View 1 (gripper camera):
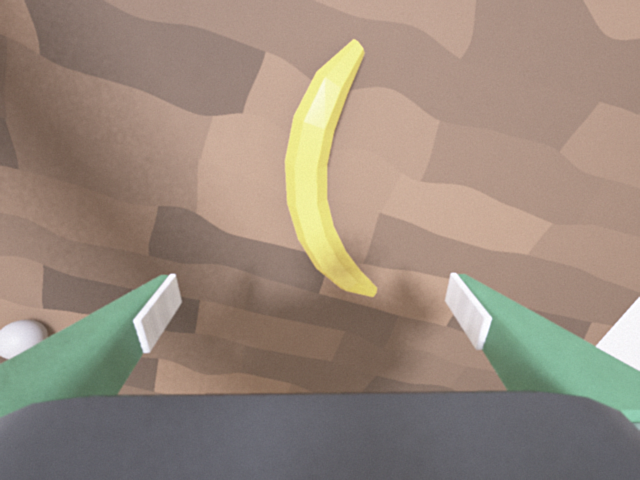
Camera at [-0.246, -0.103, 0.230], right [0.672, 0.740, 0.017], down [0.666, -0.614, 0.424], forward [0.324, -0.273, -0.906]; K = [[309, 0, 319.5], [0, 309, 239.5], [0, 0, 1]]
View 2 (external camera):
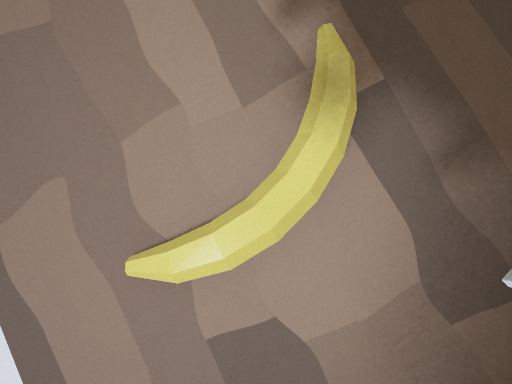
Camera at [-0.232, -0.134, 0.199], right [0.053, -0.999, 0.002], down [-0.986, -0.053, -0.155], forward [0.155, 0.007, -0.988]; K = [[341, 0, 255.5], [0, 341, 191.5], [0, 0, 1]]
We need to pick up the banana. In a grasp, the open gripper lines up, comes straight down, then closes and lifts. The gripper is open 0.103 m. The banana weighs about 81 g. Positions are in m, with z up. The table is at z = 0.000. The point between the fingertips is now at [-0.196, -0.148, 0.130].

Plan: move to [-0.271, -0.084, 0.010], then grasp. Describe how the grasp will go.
It slips out as the fingers close.

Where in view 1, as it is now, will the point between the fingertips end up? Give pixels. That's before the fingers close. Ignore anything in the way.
[308, 37]

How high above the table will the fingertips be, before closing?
0.010 m
